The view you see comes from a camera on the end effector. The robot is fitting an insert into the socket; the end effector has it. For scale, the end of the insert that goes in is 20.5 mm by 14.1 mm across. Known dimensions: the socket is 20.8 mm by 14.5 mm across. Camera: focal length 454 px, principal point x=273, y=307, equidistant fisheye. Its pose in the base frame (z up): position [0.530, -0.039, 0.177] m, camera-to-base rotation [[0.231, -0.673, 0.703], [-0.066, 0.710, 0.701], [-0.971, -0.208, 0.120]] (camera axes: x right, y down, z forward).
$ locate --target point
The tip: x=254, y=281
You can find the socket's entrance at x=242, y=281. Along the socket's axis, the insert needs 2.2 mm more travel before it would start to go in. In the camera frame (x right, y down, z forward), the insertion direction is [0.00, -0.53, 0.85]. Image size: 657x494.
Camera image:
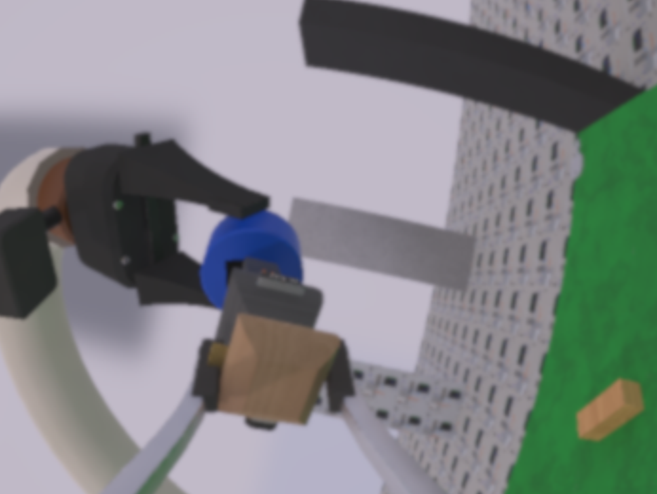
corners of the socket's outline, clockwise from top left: x=224, y=259, x=258, y=259, x=259, y=301, x=227, y=301
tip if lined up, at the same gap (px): x=242, y=283
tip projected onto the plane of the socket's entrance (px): x=255, y=278
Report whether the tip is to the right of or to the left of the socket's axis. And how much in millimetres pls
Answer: right, 5 mm
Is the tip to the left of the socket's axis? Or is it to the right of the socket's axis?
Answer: right
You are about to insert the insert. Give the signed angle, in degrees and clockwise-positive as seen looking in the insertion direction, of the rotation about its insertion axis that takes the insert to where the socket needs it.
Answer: -17°
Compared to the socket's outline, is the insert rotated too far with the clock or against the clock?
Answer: with
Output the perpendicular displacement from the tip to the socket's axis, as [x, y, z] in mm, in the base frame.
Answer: [-1.5, 1.5, 5.3]
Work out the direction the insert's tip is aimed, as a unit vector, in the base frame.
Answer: [0.88, 0.35, 0.31]
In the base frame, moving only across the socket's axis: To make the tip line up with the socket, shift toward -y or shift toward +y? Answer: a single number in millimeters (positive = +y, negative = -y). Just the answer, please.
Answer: 1
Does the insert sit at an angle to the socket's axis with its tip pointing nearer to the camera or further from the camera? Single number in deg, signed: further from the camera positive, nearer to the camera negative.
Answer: 9
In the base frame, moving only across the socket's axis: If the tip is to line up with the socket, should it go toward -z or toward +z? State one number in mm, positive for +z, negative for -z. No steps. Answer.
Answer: 5
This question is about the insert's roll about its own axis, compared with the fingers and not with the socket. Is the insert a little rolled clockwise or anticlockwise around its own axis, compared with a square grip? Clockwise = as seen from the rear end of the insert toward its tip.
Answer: clockwise
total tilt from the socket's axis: 10 deg
